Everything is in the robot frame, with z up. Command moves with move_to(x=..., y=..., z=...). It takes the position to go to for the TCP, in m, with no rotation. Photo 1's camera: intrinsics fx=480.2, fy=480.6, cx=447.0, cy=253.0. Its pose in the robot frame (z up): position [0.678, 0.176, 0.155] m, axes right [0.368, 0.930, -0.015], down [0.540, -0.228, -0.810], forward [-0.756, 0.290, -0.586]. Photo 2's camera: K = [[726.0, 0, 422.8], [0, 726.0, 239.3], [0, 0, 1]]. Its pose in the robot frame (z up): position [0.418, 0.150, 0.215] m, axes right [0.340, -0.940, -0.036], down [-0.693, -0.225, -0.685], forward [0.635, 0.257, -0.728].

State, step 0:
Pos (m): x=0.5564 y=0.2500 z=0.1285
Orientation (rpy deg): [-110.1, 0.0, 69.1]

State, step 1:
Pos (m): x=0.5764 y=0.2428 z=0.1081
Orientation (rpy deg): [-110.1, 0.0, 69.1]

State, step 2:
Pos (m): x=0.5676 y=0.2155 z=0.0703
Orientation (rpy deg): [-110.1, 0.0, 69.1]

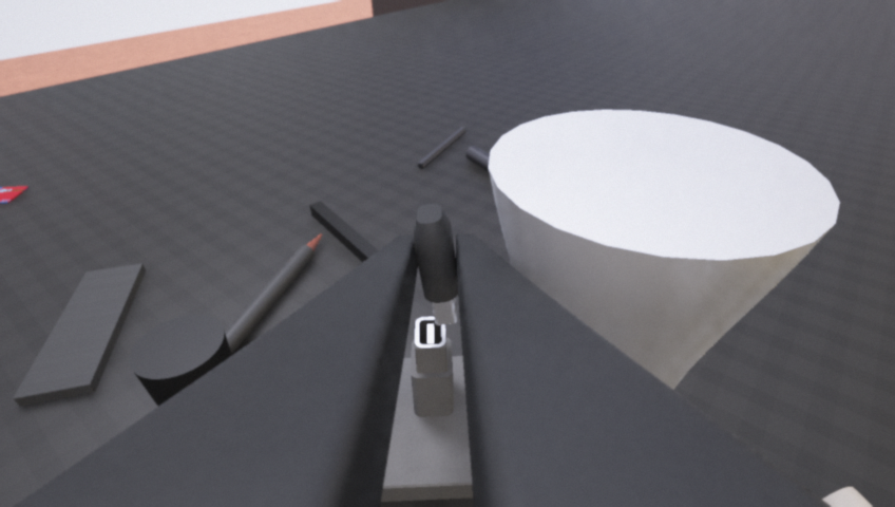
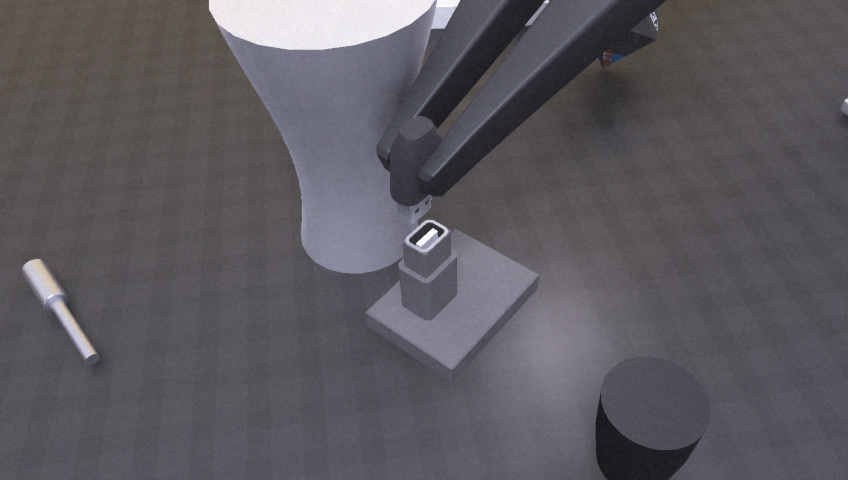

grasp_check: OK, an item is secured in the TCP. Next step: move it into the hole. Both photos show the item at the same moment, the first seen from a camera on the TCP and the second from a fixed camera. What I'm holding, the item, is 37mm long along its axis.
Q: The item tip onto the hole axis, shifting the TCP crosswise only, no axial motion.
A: move_to(x=0.5659, y=0.2105, z=0.0703)

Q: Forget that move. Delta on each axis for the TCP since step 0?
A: x=0.0112 y=-0.0345 z=-0.0582

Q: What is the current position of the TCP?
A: x=0.5676 y=0.2155 z=0.0703

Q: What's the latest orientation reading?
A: [-110.1, 0.0, 69.1]
